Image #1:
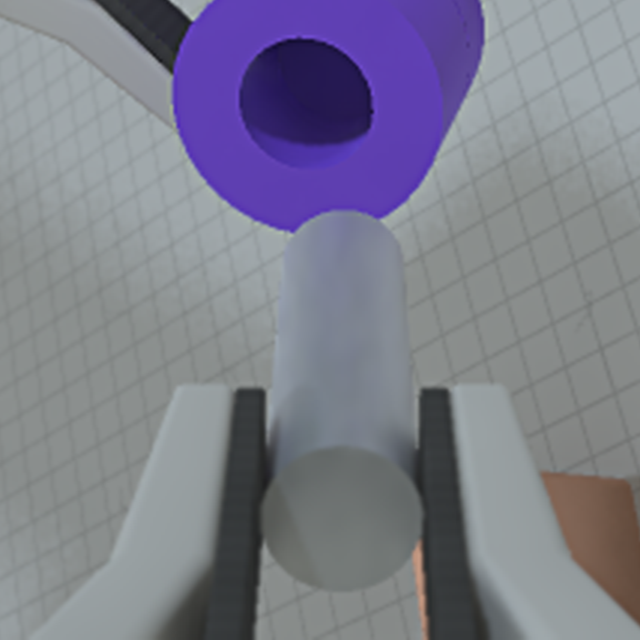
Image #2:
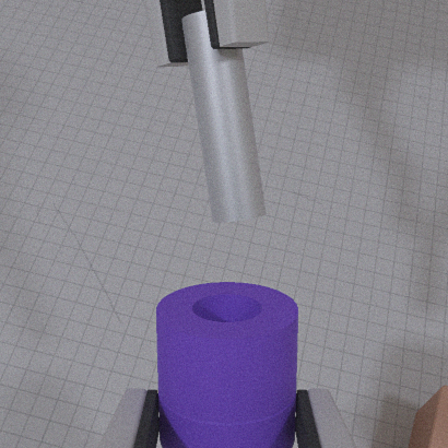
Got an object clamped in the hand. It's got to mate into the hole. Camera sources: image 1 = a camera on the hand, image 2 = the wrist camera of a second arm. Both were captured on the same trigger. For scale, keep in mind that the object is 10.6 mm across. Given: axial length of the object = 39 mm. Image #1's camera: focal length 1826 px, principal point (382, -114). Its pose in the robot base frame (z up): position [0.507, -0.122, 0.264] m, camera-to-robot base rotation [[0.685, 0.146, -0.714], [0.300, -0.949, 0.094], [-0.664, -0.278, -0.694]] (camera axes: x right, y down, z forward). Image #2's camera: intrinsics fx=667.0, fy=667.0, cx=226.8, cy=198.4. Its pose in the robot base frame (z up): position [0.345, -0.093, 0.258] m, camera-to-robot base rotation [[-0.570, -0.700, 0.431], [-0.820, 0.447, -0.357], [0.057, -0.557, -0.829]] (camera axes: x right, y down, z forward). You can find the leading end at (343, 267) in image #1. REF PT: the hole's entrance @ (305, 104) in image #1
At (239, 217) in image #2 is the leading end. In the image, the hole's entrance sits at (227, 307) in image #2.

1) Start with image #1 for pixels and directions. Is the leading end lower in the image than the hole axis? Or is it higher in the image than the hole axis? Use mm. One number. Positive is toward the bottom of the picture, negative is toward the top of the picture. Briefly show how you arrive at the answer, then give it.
Leading end at (343, 267), hole at (305, 104)
Gap along the axis ≈ 13.9 mm
Pushed straight in, it lands at (376, 206)
Its miss has a component of 97.5 px toward the bottom of the picture
Scale that way ≈ 10.12 px/mm
Offset = 97.5 / 10.12 = 9.6 mm
=> +9.6
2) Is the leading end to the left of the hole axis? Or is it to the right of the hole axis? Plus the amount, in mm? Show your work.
Leading end at (343, 267), hole at (305, 104)
Gap along the axis ≈ 13.9 mm
Pushed straight in, it lands at (376, 206)
Its miss has a component of 70.2 px to the right
Scale that way ≈ 10.47 px/mm
Offset = 70.2 / 10.47 = 6.7 mm
=> Right, 6.7 mm
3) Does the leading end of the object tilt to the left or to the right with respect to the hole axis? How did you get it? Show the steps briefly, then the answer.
Leading end at (343, 267)
30 mm back along its center line: (342, 447)
If it were straight, that would be at (249, 442)
The difference has a component of 91.0 px to the right
At about 13.86 px/mm, that's 91.0 / 13.86 = 6.6 mm
Its tail end leans asin(6.6 / 30) = 13° that way, so its leading end points to the left
=> Left
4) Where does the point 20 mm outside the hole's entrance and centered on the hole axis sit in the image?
(247, 182)
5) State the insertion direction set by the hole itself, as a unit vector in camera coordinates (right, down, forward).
[0.20, -0.21, 0.96]
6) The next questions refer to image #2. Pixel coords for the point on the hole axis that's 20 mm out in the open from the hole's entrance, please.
(227, 201)
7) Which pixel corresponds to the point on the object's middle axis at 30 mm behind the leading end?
(216, 63)
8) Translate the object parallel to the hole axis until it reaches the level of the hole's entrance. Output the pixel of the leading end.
(239, 284)
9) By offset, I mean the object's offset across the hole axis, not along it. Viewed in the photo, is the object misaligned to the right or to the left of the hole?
Right
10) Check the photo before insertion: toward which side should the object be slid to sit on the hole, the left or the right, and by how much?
The left, 2.3 mm
